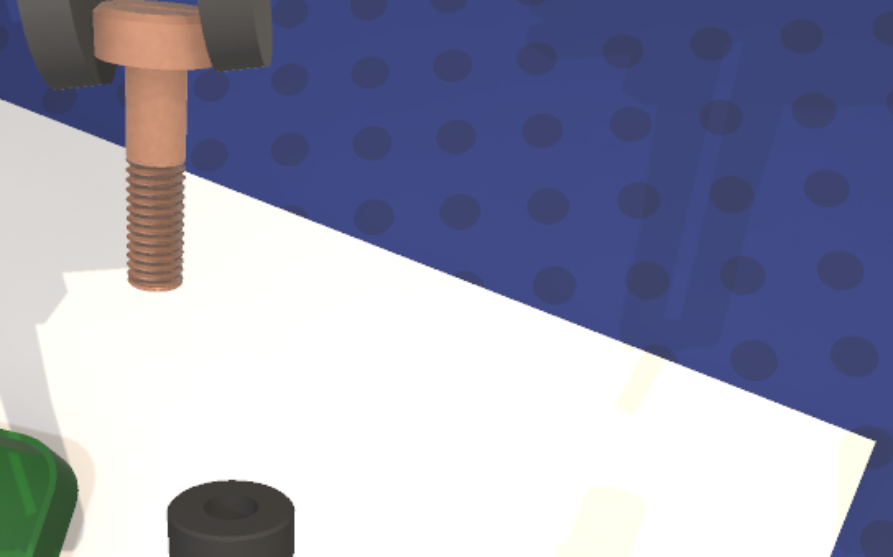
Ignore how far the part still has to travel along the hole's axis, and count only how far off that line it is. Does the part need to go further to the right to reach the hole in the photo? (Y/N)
Y
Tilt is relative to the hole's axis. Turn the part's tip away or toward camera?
toward
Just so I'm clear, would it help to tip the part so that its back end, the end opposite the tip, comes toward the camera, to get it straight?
No
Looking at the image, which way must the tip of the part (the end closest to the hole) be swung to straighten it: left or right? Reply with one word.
right
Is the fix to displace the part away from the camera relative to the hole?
Yes
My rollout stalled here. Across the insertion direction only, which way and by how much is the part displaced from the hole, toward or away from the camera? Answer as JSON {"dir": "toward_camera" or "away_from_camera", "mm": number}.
{"dir": "toward_camera", "mm": 1}
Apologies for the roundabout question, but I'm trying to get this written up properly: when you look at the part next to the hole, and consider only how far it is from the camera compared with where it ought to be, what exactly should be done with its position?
Move it farther from the camera
